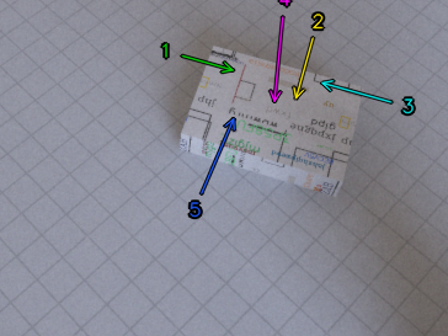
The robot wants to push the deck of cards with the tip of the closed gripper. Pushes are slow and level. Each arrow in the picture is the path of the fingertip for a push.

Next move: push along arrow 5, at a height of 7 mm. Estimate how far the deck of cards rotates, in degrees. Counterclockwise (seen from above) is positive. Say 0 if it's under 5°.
-23
